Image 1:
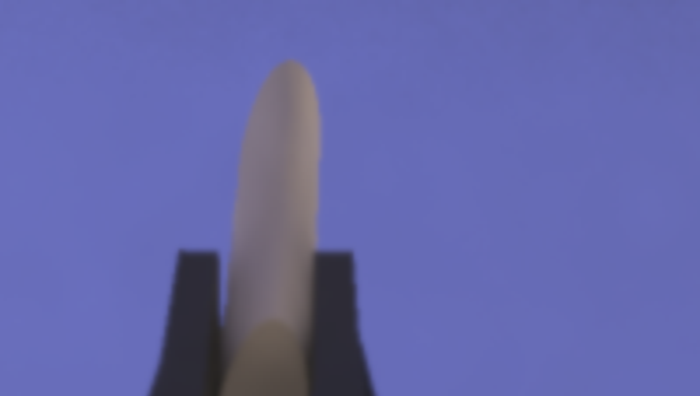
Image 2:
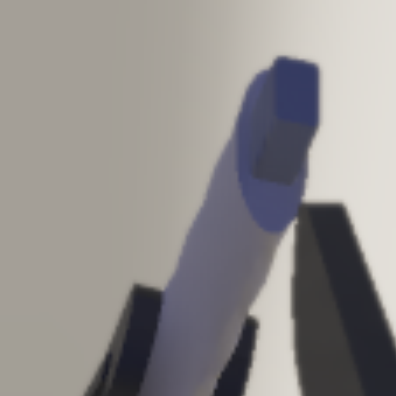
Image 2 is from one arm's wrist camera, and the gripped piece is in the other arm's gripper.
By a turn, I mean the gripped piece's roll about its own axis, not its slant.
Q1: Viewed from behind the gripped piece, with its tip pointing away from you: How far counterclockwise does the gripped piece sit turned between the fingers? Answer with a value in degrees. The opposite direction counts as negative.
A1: -6.5
